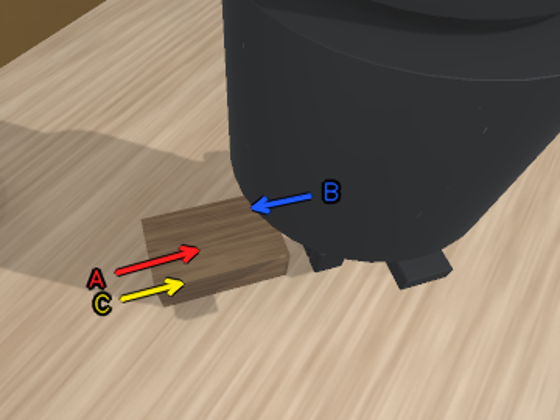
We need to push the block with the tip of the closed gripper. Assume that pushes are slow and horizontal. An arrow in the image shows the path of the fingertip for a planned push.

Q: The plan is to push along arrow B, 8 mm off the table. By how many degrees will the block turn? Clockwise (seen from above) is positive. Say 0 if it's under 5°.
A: -7
